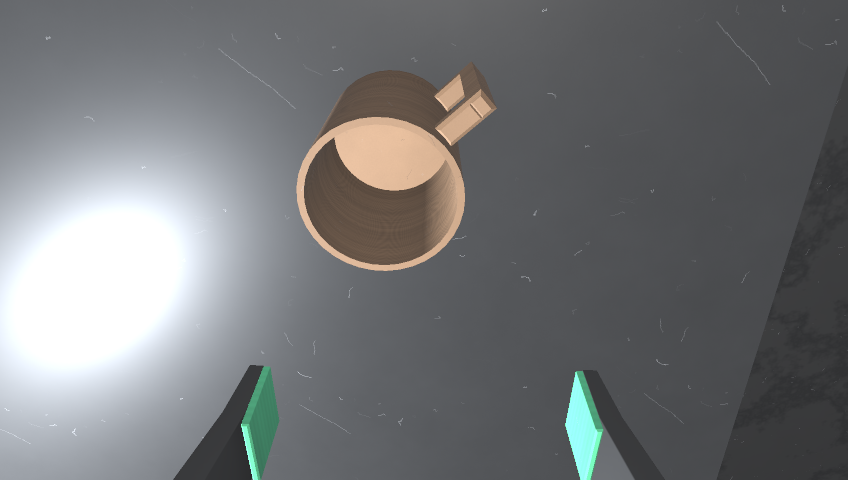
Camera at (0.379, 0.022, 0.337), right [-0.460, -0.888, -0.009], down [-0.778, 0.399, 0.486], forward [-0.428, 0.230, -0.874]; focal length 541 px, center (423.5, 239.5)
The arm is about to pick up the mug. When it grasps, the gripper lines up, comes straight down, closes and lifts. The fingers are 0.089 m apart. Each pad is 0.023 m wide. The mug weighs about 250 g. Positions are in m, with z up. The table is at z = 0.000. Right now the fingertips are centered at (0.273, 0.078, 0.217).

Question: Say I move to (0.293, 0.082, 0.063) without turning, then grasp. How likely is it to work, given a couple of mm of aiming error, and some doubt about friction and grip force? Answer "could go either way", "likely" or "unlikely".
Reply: unlikely

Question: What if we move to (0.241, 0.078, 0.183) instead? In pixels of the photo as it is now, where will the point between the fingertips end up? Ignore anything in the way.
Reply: (462, 386)

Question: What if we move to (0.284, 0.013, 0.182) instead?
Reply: (587, 225)
